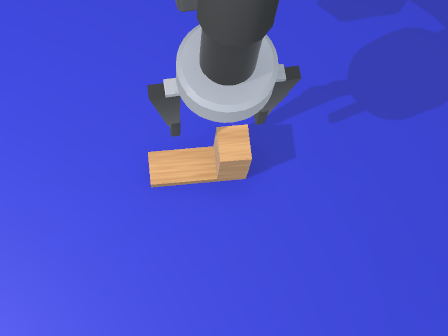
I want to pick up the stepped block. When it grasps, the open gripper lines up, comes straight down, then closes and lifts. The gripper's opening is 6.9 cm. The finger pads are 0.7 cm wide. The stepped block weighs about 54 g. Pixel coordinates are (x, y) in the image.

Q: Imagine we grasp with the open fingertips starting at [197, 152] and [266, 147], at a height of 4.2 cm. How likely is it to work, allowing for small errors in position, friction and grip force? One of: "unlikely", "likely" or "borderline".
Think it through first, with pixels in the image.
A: Way in: clear.
The fingers overlap it by 2.0 cm from their tips.
Width at the pads: 2.9 cm
Once gripped, the pads press on it head-on.
Weight: about 54 g
Center of mass: [218, 157], 1.2 cm horizontally from the middle of where it's gripped
The pads can hold that.
Answer: likely
